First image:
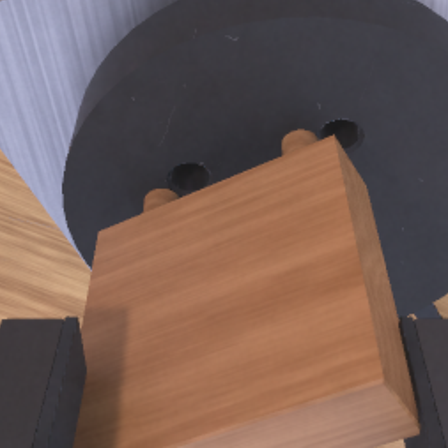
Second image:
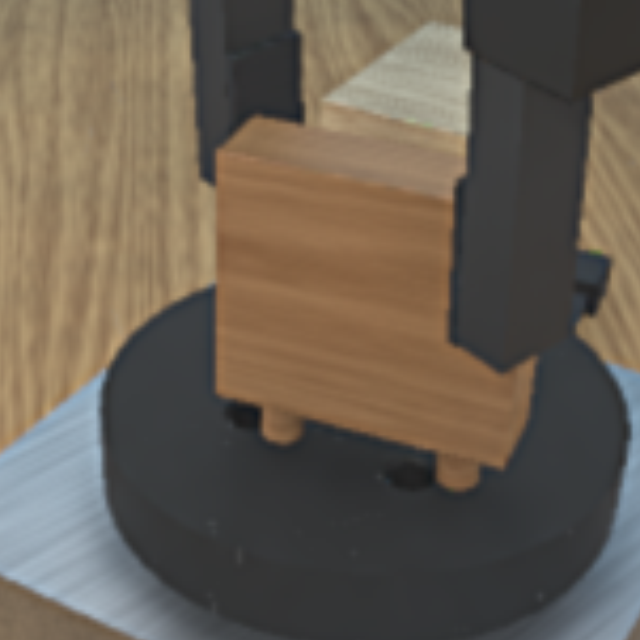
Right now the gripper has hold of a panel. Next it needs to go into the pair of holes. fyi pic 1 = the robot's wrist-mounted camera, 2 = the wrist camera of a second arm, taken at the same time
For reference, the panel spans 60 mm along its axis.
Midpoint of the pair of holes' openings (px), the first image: (263, 159)
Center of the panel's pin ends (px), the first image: (229, 171)
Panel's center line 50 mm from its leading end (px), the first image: (233, 391)
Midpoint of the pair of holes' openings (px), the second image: (328, 442)
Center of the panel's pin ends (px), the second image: (368, 454)
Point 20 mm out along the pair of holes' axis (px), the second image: (332, 353)
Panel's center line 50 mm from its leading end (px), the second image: (383, 217)
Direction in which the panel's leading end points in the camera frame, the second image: [0.01, 0.78, 0.62]
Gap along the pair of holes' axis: 0.1 mm
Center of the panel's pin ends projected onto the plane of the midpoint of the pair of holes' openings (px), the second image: (368, 455)
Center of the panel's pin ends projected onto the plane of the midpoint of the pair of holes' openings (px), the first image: (229, 170)
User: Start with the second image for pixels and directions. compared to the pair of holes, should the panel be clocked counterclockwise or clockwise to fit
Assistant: clockwise
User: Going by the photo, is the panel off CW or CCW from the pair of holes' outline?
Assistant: It's off 9° CCW.
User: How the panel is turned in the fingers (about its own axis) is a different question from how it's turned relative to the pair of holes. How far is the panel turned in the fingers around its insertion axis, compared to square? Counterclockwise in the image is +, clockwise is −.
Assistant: 29°
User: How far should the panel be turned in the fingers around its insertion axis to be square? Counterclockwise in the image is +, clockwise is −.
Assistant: -29°
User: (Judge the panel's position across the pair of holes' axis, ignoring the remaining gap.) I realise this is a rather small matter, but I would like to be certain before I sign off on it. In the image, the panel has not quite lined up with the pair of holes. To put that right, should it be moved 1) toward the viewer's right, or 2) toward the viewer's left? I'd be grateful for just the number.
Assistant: 2
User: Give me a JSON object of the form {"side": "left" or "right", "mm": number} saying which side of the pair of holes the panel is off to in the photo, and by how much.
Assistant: {"side": "right", "mm": 7.6}
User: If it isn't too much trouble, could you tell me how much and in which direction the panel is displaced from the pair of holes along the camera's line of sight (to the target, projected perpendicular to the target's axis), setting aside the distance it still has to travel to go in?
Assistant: 3.3 mm toward the camera
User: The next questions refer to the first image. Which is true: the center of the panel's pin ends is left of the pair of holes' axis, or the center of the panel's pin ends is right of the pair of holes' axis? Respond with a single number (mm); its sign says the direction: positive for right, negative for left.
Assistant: -7.7
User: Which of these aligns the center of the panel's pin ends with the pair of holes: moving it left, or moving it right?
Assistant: Right
